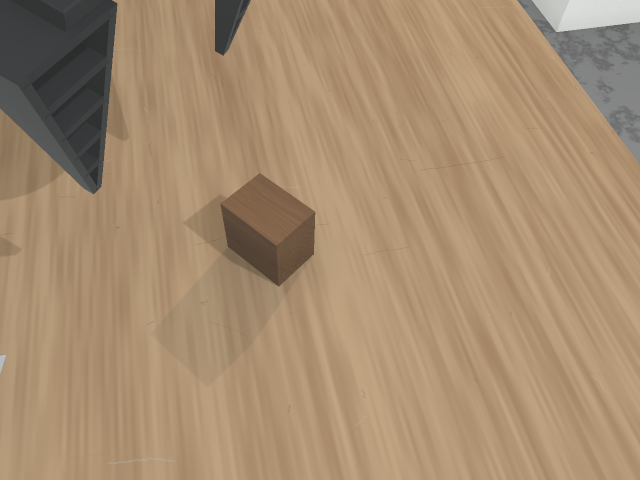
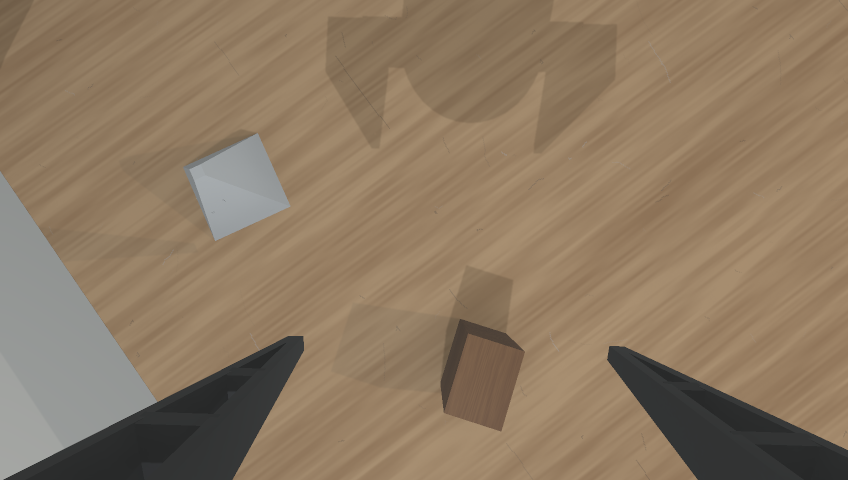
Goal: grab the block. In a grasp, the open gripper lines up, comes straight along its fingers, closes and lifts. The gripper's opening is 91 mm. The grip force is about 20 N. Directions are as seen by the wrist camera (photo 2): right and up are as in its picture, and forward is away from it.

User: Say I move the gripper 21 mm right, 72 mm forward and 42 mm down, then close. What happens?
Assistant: It's held firmly, and lifts cleanly.

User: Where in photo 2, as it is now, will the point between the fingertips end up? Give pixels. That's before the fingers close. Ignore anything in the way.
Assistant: (484, 385)

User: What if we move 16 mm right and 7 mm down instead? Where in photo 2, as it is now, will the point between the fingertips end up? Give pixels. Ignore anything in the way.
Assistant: (508, 371)

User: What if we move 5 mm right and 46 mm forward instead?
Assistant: (456, 313)

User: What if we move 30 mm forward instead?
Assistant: (448, 322)

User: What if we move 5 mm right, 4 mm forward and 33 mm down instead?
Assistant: (469, 450)
